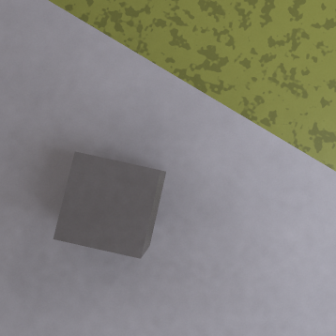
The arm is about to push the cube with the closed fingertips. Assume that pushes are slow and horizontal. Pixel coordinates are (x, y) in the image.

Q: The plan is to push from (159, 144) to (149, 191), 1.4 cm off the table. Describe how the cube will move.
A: It slides, and turns clockwise by about 20° (seen from above).
